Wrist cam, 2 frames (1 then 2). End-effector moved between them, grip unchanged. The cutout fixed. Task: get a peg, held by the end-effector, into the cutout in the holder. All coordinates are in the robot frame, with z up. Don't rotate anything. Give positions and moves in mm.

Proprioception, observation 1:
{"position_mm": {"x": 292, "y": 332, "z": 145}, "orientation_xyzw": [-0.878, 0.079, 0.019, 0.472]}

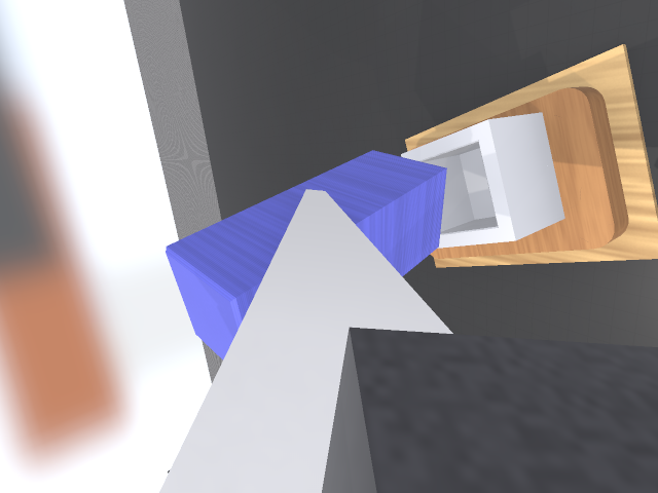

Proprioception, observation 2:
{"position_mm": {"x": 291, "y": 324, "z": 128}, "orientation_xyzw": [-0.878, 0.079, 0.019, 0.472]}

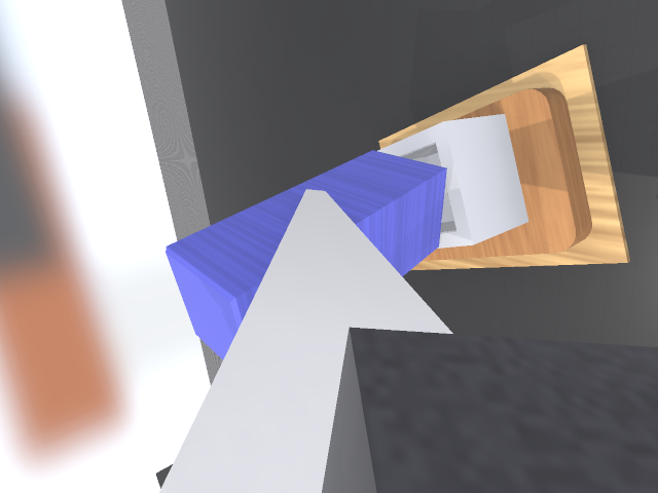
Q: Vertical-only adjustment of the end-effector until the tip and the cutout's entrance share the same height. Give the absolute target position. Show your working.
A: Now at {"x": 291, "y": 324, "z": 128}
Move by {"x": 0, "y": 0, "z": -5}
x: 291 + 0 = 291
y: 324 + 0 = 324
z: 128 - 5 = 123
=> {"x": 291, "y": 324, "z": 123}

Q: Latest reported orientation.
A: [-0.878, 0.079, 0.019, 0.472]

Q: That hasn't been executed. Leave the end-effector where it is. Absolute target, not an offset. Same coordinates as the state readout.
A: {"x": 291, "y": 324, "z": 128}
